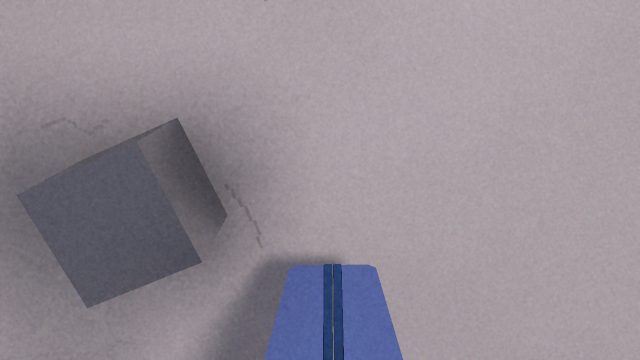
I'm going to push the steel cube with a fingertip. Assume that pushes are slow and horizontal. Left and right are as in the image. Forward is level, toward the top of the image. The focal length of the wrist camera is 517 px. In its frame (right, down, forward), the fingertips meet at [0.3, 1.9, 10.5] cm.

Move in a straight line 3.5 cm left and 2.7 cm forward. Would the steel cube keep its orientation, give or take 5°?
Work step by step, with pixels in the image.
The push goes from [332, 273] to [149, 139].
In the image, it goes mostly left.
The center of mass is at [135, 206]. Projected to the push's height, it's at [131, 210].
The push's line passes above the center of mass.
Pushing left, above the center of mass, turns it counterclockwise.
Answer: No

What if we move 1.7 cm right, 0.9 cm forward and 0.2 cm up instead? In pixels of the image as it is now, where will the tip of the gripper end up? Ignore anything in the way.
[419, 236]

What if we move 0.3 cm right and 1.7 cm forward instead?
[348, 194]

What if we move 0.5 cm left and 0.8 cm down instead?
[308, 255]

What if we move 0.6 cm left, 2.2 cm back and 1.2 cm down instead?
[306, 334]

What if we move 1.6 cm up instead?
[333, 315]

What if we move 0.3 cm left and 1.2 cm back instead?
[319, 326]
